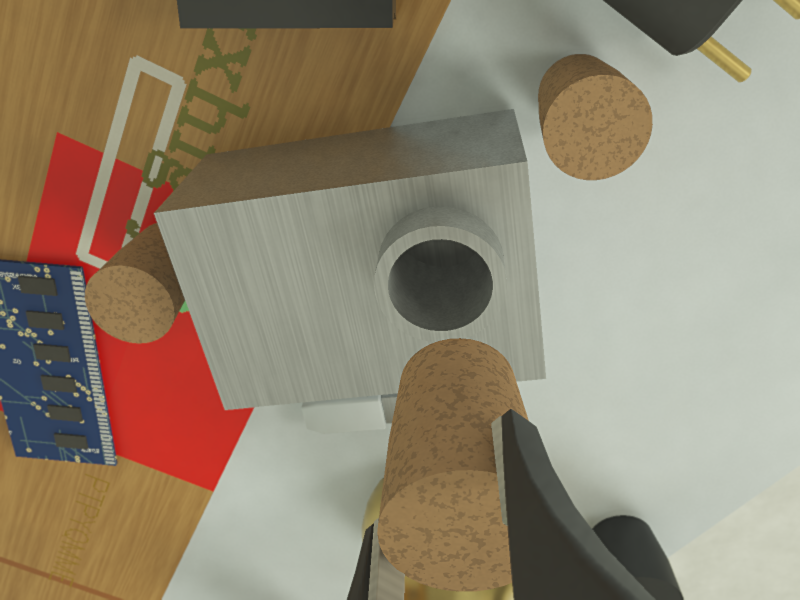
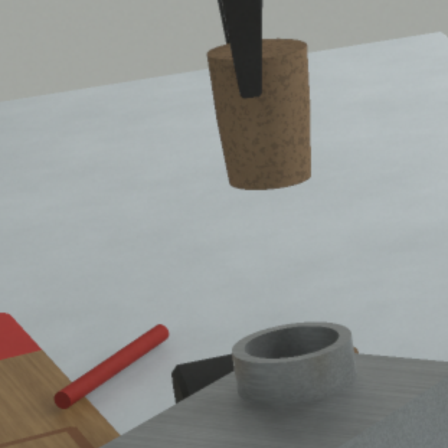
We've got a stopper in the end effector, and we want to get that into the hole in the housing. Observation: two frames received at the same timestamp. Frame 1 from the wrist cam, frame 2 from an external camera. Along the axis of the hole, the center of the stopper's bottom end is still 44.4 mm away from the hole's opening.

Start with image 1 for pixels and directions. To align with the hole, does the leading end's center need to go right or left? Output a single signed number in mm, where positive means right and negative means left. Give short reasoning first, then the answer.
Leading end at [457, 385], hole at [440, 286]
Gap along the axis ≈ 44.4 mm
Pushed straight in, it lands at [456, 275]
Its miss has a component of 16.3 px right
Scale that way ≈ 4.11 px/mm
Offset = 16.3 / 4.11 = 4.0 mm
Answer: -4.0

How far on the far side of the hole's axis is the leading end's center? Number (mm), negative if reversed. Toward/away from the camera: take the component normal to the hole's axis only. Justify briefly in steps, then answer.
Image 1: leading end at [457, 385], hole at [440, 286]
Image 2: leading end at [270, 179], hole at [291, 341]
Let g be the gap along the axis, d the offset away from image 1's camera, and s the offset to the right in image 1
s ≈ 4.0 mm
In image 1 it looks 18.6 mm out along the axis: 0.48 g + 0.87 d - 0.02 s = 18.6
In image 2 it looks 43.8 mm out along the axis: 0.95 g - 0.23 d + 0.21 s = 43.8
Solving: g = 44.5 mm, d = -3.1 mm
Answer: -3.1

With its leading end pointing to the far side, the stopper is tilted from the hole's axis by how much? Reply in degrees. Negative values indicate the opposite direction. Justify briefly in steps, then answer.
Leading end at [457, 385]
30 mm back along its center line: [464, 506]
If it were straight, that would be at [458, 501]
The difference has a component of 4.2 px to the far side
At about 4.69 px/mm, that's 4.2 / 4.69 = 0.9 mm
Its tail end leans asin(0.9 / 30) = 2° that way, so its leading end points to the near side
Answer: -2

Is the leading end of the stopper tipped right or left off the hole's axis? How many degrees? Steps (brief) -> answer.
Leading end at [457, 385]
30 mm back along its center line: [464, 506]
If it were straight, that would be at [458, 501]
The difference has a component of 6.3 px right
At about 6.47 px/mm, that's 6.3 / 6.47 = 1.0 mm
Its tail end leans asin(1.0 / 30) = 2° that way, so its leading end points left
Answer: 2° left

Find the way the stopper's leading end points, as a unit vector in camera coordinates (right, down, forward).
[0.03, -0.53, 0.85]

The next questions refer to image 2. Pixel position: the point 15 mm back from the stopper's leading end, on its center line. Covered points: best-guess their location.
[264, 124]

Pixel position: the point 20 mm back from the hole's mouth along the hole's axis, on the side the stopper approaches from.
[281, 271]

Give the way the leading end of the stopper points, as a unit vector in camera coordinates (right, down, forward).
[0.07, 0.96, 0.27]

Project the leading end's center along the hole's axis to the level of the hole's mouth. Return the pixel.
[293, 335]
